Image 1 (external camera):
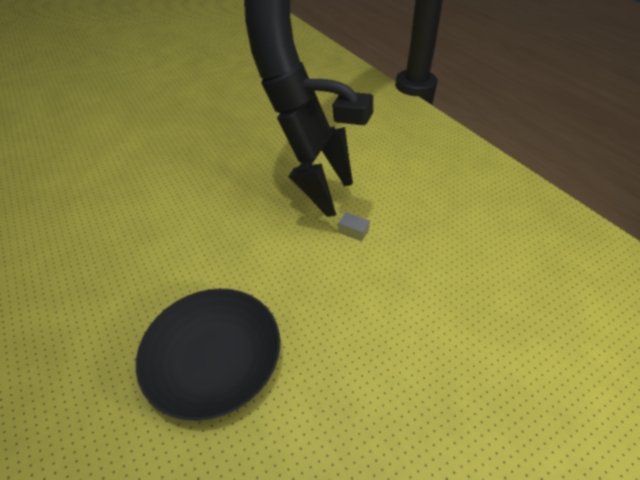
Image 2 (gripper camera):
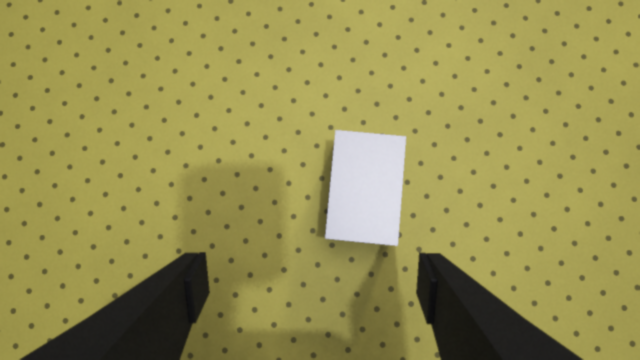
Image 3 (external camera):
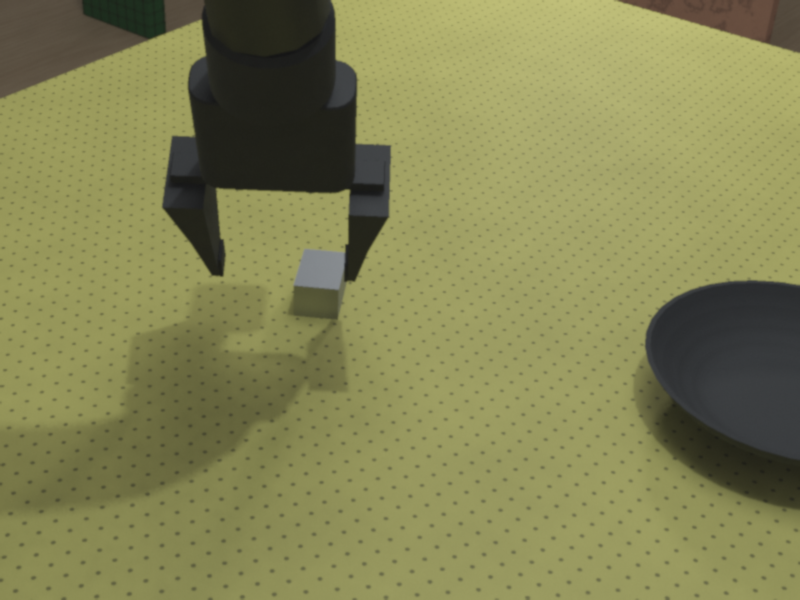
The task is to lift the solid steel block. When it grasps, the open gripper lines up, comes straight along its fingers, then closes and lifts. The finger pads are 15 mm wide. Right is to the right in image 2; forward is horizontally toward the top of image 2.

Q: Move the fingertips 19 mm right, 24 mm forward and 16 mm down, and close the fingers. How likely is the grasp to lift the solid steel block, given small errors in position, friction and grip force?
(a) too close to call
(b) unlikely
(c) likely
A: a

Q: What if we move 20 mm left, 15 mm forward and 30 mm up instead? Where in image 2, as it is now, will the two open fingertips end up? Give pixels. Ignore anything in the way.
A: [99, 220] and [360, 220]
